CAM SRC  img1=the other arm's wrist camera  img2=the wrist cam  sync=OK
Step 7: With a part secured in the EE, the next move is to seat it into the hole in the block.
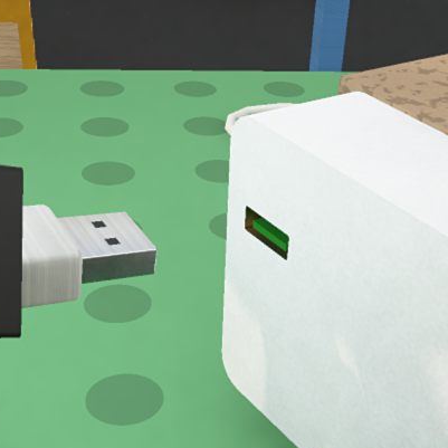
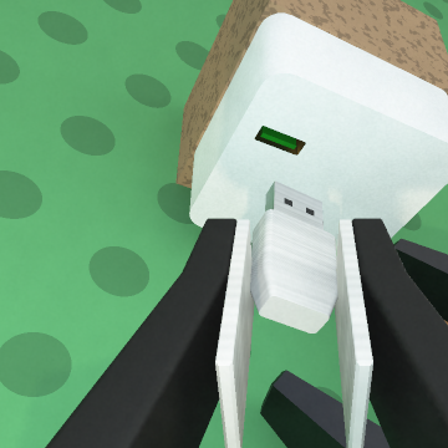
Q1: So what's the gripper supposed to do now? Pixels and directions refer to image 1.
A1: Tilt the part's back end 9.3° down in the image, pivoting on its tip. Move the part 4 mm down in the image and 3 mm farther from the camera. Then slide it straight in.

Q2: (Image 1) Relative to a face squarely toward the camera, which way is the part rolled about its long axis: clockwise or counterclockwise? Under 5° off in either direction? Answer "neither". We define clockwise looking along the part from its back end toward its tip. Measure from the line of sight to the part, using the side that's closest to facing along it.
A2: clockwise

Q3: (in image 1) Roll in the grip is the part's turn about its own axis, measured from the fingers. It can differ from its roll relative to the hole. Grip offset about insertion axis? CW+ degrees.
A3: +28.9°

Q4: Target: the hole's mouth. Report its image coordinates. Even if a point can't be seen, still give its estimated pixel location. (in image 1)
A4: (266, 232)

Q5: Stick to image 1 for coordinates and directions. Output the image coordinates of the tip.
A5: (140, 242)

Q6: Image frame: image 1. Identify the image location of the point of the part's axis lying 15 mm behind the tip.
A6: (42, 253)

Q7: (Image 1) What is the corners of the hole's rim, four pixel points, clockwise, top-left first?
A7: (245, 204), (289, 236), (287, 261), (244, 229)

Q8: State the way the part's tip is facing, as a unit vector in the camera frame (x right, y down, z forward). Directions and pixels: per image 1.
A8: [0.83, -0.17, 0.53]

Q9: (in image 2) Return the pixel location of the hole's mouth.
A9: (280, 140)

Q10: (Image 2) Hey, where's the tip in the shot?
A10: (294, 197)

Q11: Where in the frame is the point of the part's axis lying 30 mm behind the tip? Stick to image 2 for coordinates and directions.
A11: (294, 297)

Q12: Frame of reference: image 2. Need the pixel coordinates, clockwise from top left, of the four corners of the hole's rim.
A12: (262, 125), (306, 142), (297, 155), (253, 139)

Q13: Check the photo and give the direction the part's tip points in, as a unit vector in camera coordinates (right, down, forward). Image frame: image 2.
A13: [0.00, -0.72, 0.69]

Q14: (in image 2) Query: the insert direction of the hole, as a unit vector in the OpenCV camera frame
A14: [-0.04, -0.82, 0.57]

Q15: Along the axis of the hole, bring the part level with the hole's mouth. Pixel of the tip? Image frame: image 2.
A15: (290, 125)

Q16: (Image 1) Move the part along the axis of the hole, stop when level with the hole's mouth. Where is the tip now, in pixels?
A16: (267, 204)

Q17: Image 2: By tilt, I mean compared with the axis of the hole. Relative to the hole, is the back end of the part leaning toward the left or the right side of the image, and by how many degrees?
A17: Toward the left side, 2.1 degrees

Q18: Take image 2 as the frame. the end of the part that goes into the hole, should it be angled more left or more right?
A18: left

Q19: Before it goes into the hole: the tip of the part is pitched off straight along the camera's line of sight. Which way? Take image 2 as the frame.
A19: Away from the lens

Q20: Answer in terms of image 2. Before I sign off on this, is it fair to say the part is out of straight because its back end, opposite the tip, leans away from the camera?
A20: No

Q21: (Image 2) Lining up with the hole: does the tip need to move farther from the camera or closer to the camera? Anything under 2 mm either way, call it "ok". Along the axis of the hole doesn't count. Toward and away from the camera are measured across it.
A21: farther

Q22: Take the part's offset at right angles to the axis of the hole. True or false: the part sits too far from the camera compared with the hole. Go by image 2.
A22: False
